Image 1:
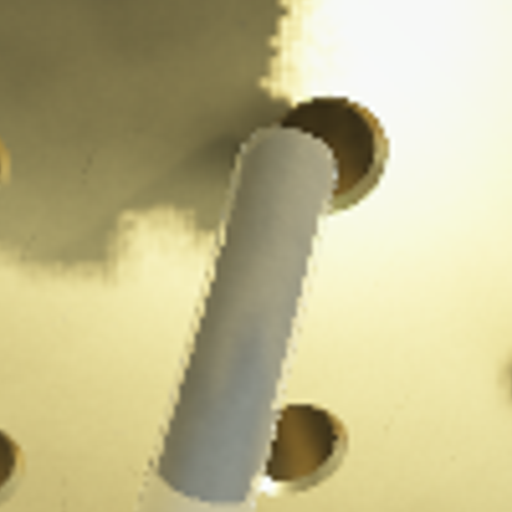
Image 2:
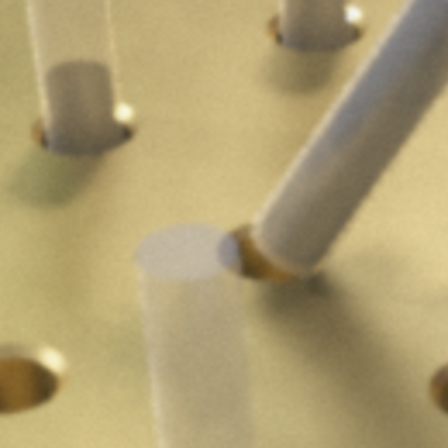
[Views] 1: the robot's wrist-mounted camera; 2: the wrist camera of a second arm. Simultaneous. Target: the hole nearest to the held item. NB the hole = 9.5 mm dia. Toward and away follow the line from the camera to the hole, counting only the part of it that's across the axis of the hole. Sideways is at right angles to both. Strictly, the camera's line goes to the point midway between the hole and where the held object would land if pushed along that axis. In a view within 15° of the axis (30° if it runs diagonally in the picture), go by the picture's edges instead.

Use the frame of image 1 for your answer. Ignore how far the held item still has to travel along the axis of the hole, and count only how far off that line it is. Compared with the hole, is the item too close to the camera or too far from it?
Too close

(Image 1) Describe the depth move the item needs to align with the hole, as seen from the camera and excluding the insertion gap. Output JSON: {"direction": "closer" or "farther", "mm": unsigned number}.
{"direction": "farther", "mm": 3}

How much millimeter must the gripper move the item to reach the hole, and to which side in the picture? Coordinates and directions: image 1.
2 mm to the right

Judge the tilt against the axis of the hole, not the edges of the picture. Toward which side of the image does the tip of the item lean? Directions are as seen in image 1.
Right

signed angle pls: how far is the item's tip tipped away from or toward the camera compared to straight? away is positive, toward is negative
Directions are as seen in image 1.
-13°

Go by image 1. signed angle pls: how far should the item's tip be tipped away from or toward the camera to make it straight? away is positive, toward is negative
+13°

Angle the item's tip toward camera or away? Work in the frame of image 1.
away
